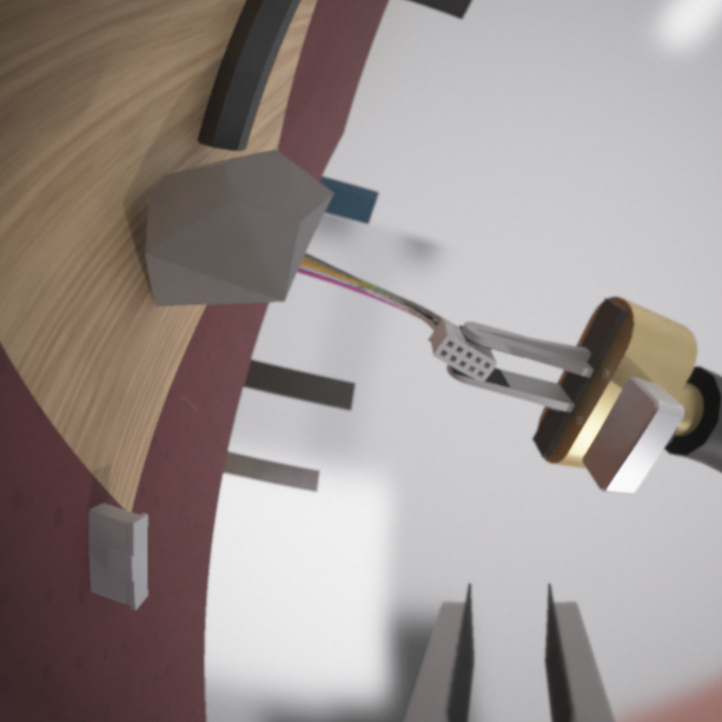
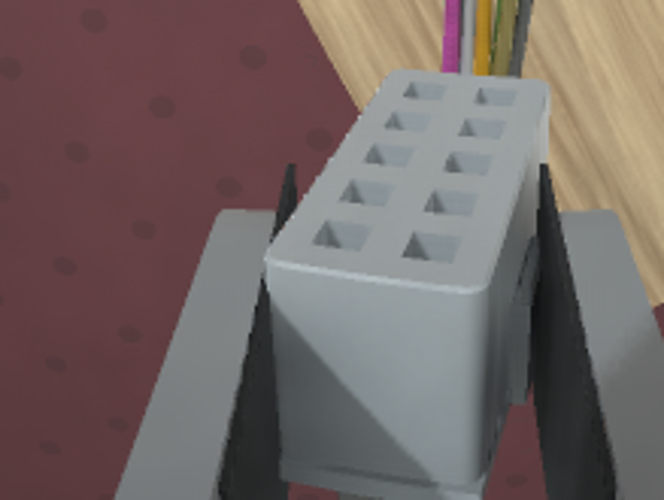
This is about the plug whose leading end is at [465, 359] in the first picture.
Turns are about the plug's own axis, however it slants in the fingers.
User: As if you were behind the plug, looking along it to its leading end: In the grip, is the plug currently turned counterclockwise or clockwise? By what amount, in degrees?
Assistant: 13° counterclockwise
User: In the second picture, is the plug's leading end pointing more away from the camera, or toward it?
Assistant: Toward
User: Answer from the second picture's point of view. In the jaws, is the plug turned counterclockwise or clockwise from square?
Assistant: Clockwise
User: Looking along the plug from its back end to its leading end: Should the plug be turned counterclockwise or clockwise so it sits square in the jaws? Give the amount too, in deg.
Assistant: 13° clockwise
